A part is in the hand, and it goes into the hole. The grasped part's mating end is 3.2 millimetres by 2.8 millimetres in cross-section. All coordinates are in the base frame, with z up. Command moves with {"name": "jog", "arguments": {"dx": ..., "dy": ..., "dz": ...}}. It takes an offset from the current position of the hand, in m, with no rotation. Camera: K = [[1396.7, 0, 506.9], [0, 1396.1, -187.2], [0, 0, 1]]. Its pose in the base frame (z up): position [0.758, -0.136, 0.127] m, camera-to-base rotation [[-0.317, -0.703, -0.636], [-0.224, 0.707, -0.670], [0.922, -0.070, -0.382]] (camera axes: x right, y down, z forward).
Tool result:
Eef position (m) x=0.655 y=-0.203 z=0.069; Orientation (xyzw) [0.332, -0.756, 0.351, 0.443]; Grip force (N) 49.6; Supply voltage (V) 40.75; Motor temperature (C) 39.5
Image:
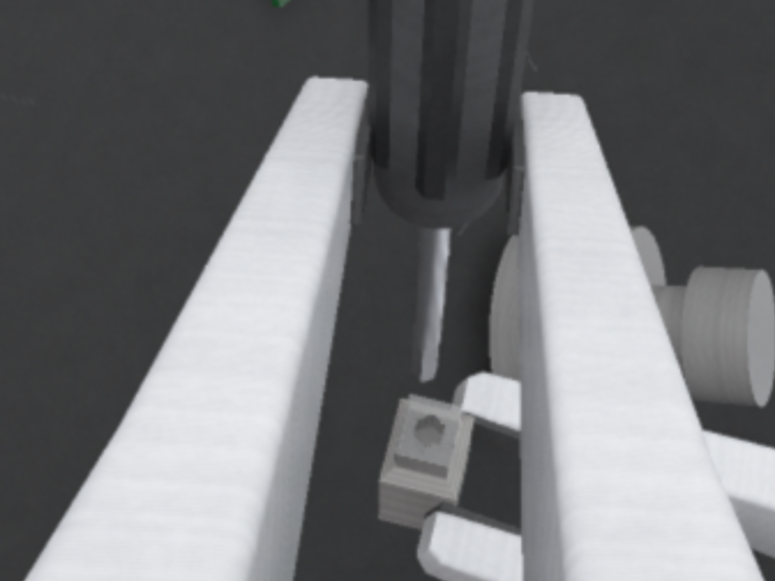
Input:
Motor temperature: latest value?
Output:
39.5 C
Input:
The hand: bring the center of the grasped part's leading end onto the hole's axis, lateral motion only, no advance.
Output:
{"name": "jog", "arguments": {"dx": -0.001, "dy": 0.003, "dz": 0.002}}
